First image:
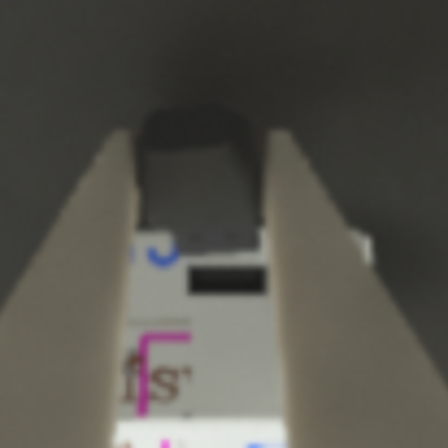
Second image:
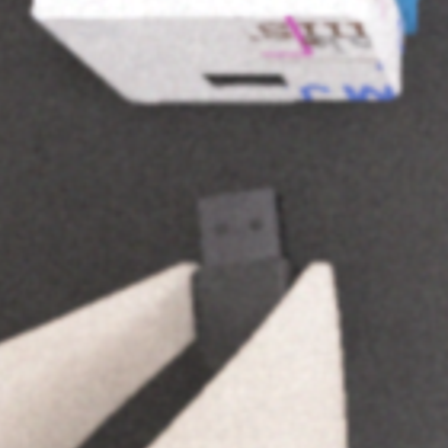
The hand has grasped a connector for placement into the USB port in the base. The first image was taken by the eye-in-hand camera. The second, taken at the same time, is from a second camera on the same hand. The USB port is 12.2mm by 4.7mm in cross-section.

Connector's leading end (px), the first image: (219, 241)
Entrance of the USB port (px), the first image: (227, 280)
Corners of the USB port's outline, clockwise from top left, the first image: (189, 267), (264, 267), (265, 293), (189, 293)
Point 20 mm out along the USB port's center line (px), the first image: (227, 218)
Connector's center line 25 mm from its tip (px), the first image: (192, 149)
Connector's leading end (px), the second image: (239, 196)
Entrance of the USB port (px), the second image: (245, 79)
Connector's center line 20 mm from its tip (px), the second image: (251, 319)
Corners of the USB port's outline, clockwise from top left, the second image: (204, 74), (278, 73), (286, 84), (214, 85)
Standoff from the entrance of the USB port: 21.4 mm
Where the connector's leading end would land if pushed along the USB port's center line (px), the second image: (245, 68)
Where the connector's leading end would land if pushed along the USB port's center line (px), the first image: (218, 306)
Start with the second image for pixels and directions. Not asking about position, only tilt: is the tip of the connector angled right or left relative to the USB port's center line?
Left
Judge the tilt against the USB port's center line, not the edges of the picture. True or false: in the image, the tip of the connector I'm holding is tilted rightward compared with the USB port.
False
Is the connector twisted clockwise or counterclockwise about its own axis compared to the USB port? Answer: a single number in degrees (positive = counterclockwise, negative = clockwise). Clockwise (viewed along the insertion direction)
0
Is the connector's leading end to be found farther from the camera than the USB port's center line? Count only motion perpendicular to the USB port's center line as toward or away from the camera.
No
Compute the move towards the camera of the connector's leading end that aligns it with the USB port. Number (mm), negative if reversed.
-4.9
